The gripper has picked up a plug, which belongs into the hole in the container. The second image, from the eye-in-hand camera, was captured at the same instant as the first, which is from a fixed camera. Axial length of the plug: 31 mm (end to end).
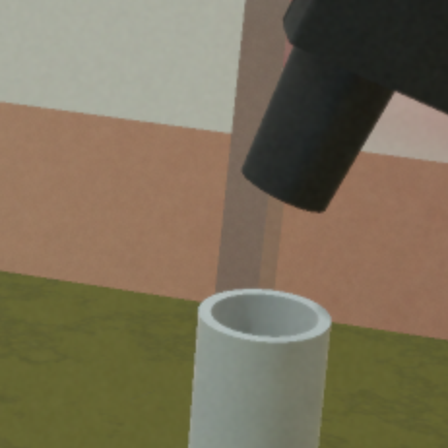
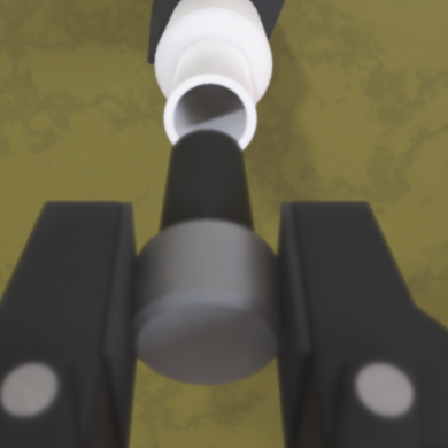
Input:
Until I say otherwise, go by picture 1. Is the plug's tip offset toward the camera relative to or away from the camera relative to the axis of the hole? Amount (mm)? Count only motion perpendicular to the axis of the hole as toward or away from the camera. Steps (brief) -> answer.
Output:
Picture 1: tip at (283, 189), hole at (264, 314)
Picture 2: tip at (206, 157), hole at (210, 119)
Let g be the gap along the axis, d the offset away from picture 1's camera, and s the offset to the right in picture 1
s ≈ 0.9 mm
In picture 1 it looks 14.4 mm out along the axis: 0.92 g + 0.39 d = 14.4
In picture 2 it looks -0.2 mm across the axis (right is positive): 1.0 d - 0.05 s = -0.2
Solving: g = 15.7 mm, d = -0.2 mm
Answer: Toward, 0.2 mm
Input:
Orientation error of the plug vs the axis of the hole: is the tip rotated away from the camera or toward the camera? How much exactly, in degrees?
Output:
Toward, 4°
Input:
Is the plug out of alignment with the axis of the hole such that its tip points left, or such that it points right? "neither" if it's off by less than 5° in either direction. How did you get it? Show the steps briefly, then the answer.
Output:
Tip at (283, 189)
10 mm back along its center line: (322, 111)
If it were straight, that would be at (291, 104)
The difference has a component of 31.9 px right
At about 8.95 px/mm, that's 31.9 / 8.95 = 3.6 mm
Its back end leans asin(3.6 / 10) = 21° that way, so its tip points left
Answer: Left
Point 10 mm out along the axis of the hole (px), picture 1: (271, 234)
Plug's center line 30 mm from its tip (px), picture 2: (206, 338)
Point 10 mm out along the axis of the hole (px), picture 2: (208, 138)
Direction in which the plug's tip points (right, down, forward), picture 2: [0.00, -0.59, 0.81]
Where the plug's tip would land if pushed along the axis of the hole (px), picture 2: (208, 124)
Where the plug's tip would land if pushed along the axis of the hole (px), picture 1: (272, 315)
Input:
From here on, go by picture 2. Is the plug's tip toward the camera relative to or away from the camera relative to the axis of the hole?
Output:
Away
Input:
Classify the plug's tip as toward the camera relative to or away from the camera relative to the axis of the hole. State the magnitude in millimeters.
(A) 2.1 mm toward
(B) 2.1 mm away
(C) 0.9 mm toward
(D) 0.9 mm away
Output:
D
